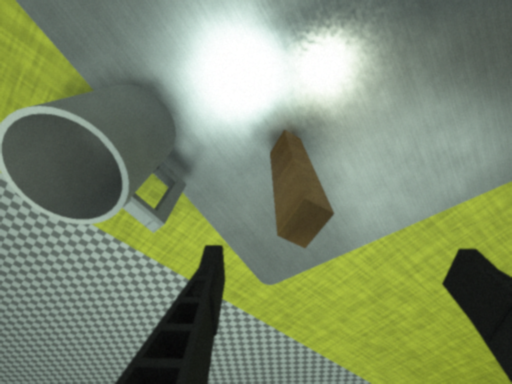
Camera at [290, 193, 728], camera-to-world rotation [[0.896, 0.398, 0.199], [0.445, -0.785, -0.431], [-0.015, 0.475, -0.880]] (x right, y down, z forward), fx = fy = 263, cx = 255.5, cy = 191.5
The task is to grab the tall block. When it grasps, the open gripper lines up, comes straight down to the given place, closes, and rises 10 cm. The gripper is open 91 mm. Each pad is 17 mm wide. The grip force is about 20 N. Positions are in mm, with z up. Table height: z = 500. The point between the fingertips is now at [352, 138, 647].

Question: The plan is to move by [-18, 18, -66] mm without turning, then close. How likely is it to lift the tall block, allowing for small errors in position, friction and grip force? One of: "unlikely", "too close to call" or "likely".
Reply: unlikely

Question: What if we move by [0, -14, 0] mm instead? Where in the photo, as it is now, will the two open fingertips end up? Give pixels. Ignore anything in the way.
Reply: [212, 284] and [424, 287]

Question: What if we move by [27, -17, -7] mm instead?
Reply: [264, 296] and [456, 299]

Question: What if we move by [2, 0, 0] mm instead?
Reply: [227, 264] and [451, 268]

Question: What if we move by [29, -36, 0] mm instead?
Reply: [249, 333] and [436, 336]

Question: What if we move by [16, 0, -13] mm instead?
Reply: [260, 256] and [458, 258]

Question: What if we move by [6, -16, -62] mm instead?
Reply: [234, 215] and [376, 217]

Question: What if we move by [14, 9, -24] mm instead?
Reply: [265, 225] and [454, 228]
